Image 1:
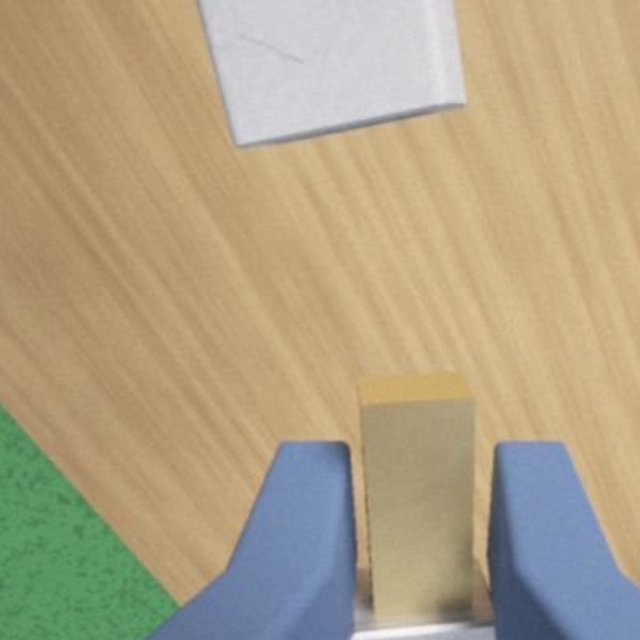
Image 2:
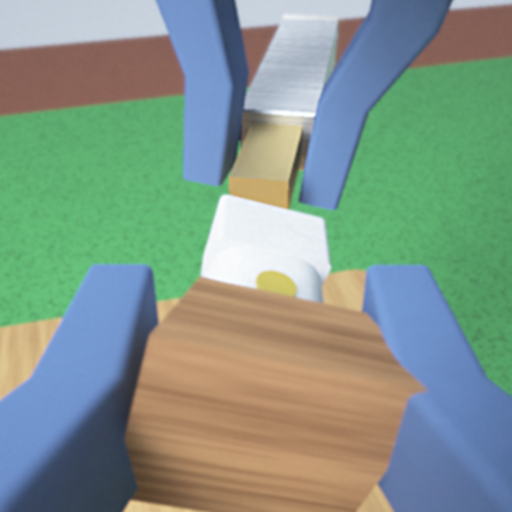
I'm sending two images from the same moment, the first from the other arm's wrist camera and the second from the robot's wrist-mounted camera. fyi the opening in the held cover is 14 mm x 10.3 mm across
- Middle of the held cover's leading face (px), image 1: (357, 127)
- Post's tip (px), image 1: (413, 386)
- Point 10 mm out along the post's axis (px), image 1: (411, 302)
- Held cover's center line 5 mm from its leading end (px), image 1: (345, 65)
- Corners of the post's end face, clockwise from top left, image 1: (357, 377), (461, 370), (475, 396), (361, 404)
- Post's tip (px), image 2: (258, 197)
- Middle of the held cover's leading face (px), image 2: (263, 240)
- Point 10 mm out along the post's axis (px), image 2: (251, 221)
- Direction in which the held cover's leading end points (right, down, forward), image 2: [0.01, -0.64, 0.77]
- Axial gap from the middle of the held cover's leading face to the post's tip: 28.0 mm
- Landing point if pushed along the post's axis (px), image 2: (283, 169)
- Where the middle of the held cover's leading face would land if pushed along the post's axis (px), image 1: (373, 412)
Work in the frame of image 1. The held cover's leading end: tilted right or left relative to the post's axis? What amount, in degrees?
9° right
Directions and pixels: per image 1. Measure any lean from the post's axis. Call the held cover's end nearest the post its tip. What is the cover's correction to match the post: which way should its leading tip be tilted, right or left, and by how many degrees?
Left, 9 degrees
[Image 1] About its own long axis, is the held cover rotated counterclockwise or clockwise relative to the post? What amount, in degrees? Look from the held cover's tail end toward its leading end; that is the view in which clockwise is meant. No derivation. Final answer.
16° clockwise
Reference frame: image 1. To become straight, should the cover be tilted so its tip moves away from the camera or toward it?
It should be tilted so its tip moves away from the camera.
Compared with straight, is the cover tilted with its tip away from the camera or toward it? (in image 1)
It's tilted with its tip toward the camera.
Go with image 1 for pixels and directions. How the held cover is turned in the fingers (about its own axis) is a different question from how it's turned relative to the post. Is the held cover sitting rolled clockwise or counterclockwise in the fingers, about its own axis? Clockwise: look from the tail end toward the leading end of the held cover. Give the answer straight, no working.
Clockwise
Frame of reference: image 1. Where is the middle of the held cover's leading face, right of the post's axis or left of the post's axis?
Left
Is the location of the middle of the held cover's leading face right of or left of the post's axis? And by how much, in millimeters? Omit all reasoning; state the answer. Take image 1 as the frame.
4.8 mm left
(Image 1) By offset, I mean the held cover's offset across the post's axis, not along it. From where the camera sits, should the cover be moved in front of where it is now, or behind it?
behind
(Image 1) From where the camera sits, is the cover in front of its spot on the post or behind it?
in front
